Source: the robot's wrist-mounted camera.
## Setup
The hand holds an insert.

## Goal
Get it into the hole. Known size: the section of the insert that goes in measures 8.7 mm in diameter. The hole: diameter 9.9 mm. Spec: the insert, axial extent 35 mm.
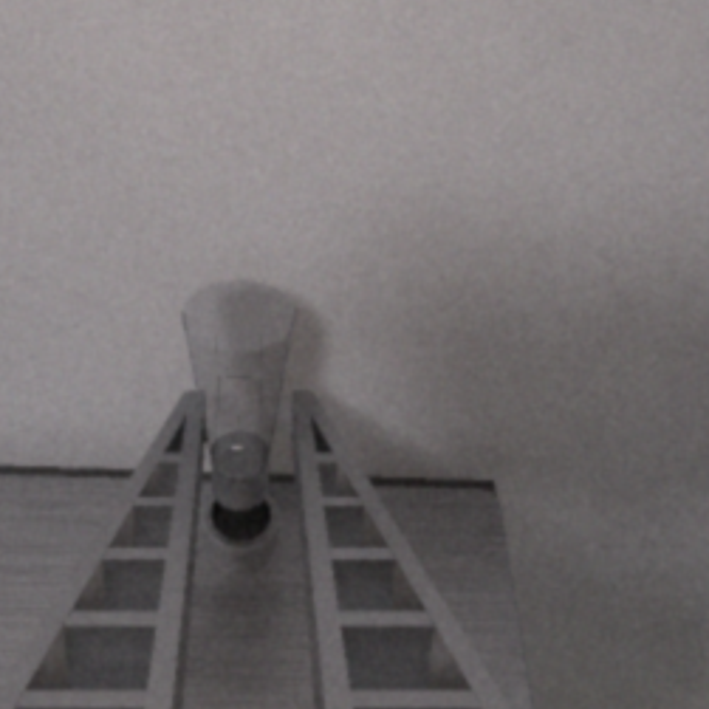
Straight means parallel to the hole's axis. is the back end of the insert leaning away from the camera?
yes

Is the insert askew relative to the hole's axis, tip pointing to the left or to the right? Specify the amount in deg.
3.5° right

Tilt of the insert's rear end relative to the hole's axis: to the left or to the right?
Left

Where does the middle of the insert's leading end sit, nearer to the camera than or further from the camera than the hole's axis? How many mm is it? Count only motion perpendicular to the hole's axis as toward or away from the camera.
0.1 mm nearer

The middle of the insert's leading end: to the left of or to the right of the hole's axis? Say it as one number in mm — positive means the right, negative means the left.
-0.5
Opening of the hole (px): (241, 513)
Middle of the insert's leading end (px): (240, 489)
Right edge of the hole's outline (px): (271, 516)
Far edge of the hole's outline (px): (243, 487)
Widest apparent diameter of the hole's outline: 62 px
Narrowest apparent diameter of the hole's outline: 53 px
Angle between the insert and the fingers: 69.5°
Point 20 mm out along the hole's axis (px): (247, 444)
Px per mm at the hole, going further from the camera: 5.4
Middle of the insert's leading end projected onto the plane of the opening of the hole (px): (238, 514)
